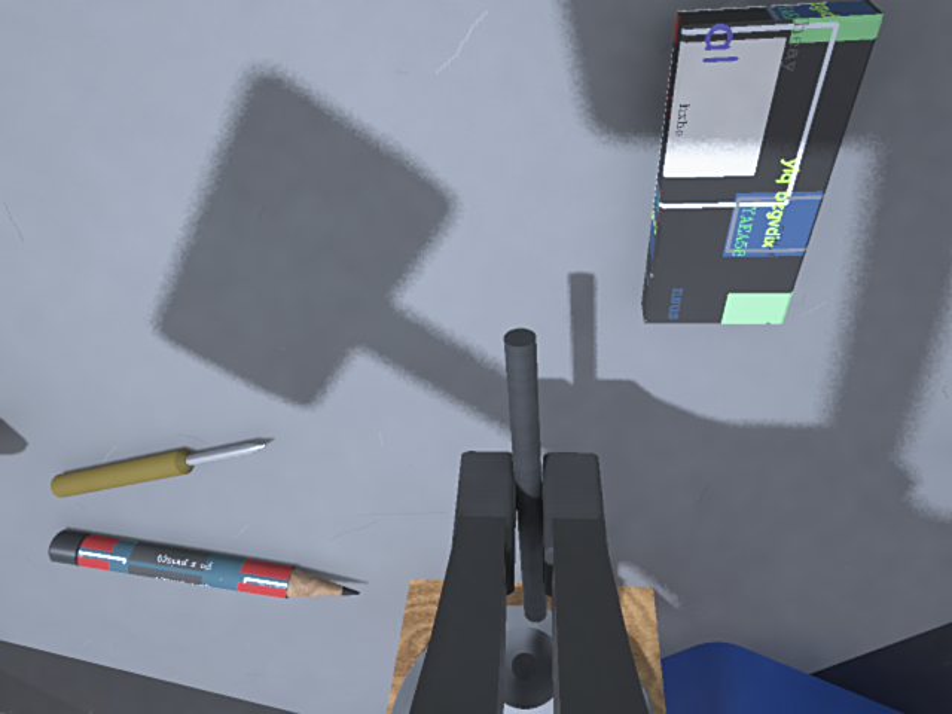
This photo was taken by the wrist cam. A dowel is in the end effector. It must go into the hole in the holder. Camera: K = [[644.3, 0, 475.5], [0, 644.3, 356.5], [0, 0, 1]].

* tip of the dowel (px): [535, 612]
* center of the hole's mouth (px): [524, 666]
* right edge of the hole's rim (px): [537, 664]
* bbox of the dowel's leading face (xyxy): [524, 602, 546, 622]
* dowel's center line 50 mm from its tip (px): [525, 437]
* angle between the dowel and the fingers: 94°
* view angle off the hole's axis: 21°
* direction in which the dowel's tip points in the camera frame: [0.09, 0.80, 0.60]
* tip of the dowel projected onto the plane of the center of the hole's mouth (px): [537, 626]
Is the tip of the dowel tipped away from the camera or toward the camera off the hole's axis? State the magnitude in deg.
toward, 7°
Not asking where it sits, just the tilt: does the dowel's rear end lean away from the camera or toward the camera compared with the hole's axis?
away
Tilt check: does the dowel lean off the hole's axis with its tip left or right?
left
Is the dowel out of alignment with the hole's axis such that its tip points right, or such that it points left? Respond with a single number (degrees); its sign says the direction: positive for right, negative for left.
-3
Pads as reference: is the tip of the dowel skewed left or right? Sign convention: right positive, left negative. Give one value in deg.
+2
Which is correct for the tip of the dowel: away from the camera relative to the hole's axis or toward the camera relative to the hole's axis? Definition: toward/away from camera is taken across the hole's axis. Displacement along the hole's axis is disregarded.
away
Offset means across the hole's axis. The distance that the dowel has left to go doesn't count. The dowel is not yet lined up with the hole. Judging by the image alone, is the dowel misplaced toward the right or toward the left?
Toward the right
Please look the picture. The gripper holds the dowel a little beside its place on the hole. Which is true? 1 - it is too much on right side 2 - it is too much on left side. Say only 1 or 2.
1
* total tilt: 7°
